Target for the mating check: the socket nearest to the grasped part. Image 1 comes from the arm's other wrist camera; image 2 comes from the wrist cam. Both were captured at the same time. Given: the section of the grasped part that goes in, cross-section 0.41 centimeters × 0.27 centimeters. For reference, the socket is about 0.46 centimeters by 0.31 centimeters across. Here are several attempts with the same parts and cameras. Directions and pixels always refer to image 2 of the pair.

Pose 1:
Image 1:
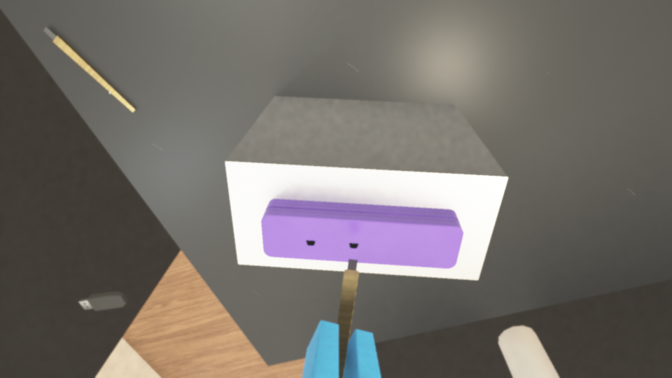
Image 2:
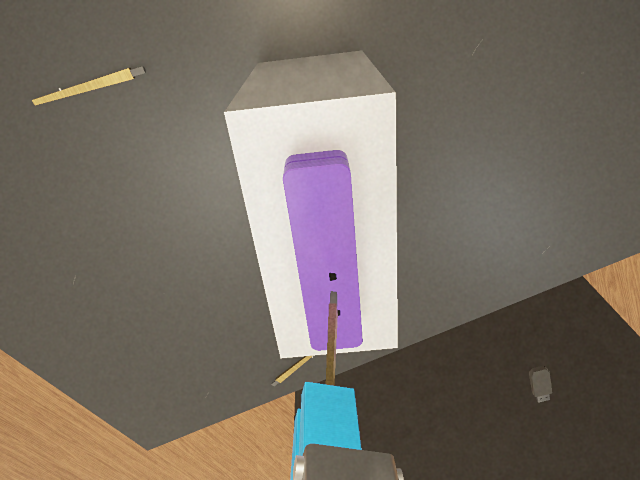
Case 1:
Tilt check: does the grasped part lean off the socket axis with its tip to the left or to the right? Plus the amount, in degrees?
right, 5°
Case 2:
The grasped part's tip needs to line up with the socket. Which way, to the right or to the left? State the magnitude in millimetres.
right, 0.1 mm
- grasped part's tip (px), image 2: [334, 294]
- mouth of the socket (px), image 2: [332, 276]
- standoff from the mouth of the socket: 11.6 mm

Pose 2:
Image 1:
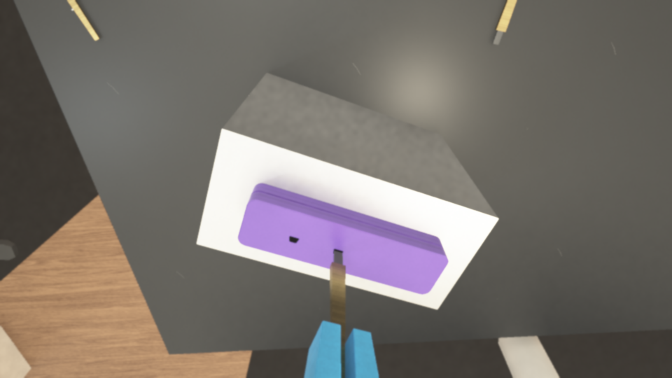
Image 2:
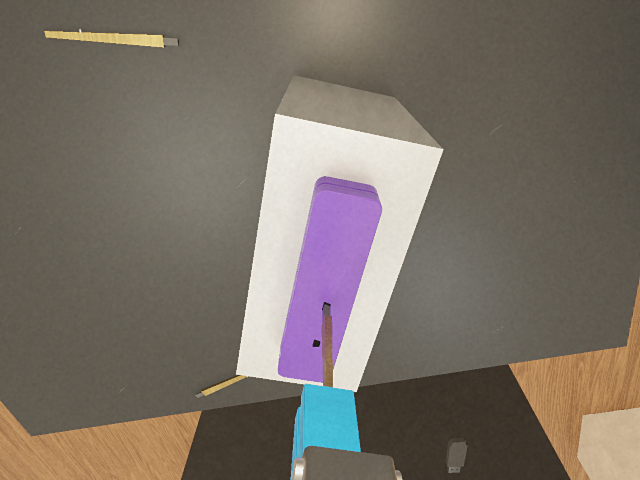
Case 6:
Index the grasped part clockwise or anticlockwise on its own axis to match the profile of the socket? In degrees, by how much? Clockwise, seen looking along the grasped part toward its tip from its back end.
0°
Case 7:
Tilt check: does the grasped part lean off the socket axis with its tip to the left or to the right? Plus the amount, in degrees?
0°
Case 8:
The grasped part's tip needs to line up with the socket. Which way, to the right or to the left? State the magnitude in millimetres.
0.0 mm
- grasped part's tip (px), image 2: [326, 308]
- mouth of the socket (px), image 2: [326, 306]
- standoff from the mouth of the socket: 1.1 mm
